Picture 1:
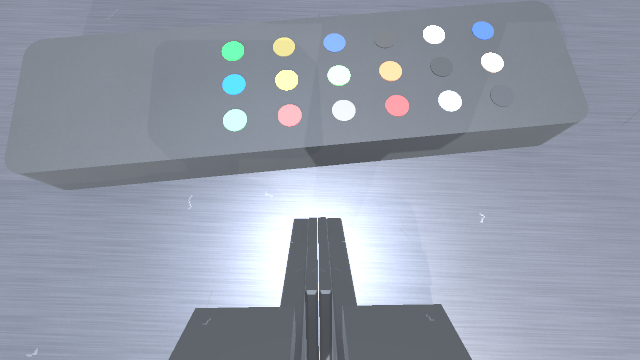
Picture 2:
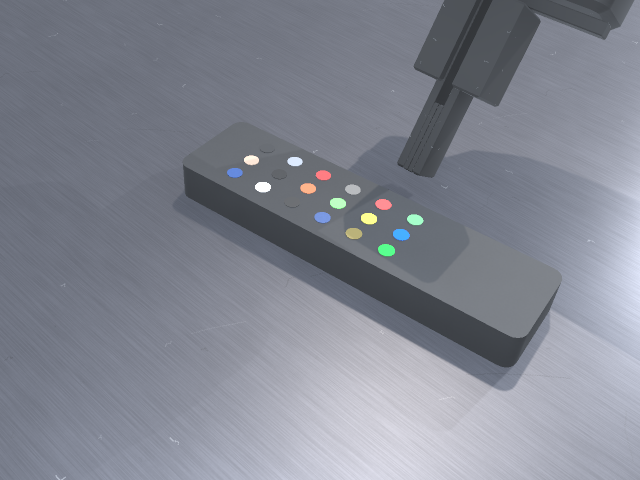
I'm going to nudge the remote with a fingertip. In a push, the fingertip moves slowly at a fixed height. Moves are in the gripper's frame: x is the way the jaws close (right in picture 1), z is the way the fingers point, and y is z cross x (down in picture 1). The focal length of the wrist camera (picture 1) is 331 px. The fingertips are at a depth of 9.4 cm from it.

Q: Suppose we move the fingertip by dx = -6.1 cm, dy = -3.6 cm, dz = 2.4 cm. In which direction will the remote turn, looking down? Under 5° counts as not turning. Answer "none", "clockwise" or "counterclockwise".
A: clockwise
